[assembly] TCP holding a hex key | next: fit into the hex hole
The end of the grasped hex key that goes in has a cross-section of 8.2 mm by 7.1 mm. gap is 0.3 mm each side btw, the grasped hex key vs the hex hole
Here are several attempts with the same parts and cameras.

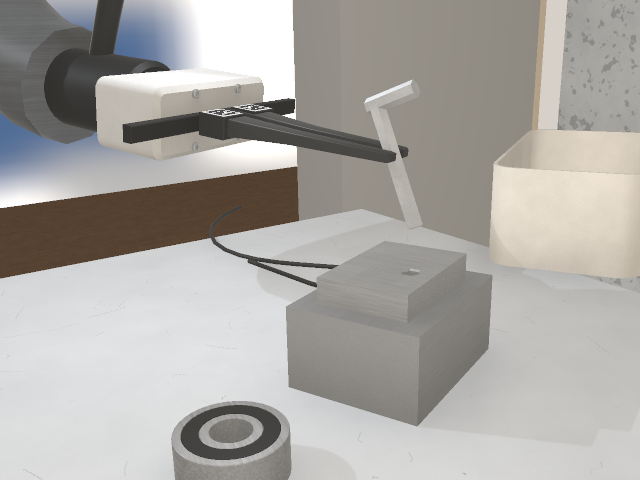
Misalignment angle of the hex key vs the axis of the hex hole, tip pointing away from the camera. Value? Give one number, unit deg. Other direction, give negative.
-11
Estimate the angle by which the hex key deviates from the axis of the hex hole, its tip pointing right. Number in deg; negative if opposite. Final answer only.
19
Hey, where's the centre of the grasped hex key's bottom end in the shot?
(415, 227)
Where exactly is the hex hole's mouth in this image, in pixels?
(410, 272)
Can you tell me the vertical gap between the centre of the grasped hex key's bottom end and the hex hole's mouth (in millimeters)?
22 mm

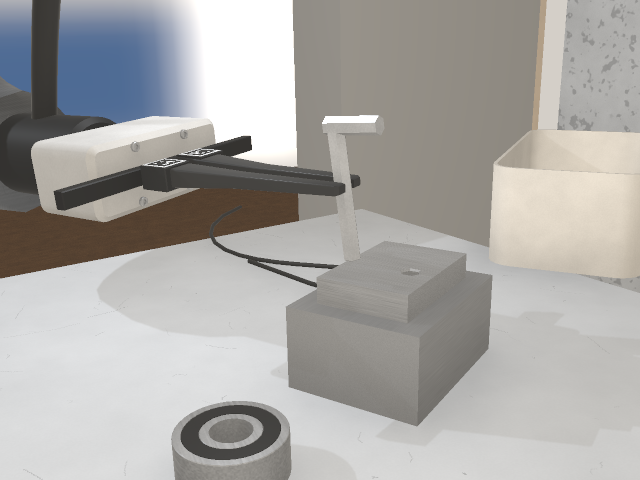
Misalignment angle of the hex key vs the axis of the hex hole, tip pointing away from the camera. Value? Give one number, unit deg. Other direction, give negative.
4
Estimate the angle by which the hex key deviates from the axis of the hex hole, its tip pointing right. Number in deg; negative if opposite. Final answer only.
6
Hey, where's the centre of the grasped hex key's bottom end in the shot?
(352, 258)
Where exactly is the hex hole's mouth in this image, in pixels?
(410, 272)
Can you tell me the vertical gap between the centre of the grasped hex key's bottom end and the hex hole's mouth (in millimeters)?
13 mm

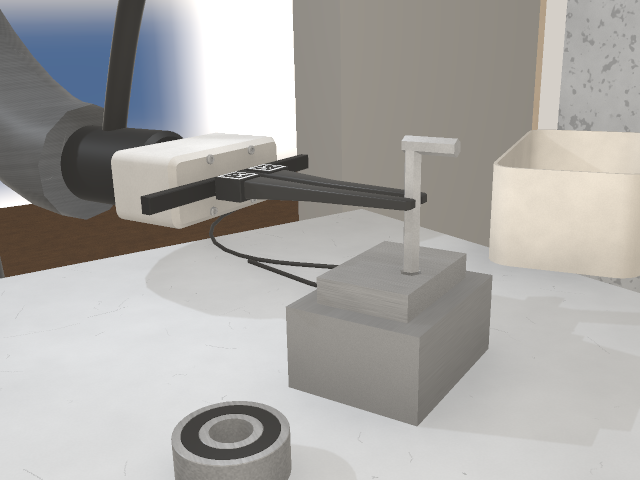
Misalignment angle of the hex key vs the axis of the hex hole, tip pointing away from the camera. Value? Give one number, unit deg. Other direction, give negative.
0
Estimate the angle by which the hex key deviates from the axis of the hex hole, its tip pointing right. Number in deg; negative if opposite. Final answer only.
0
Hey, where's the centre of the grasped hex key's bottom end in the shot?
(410, 271)
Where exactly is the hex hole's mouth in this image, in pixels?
(410, 272)
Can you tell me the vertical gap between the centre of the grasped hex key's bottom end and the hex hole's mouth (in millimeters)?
0 mm
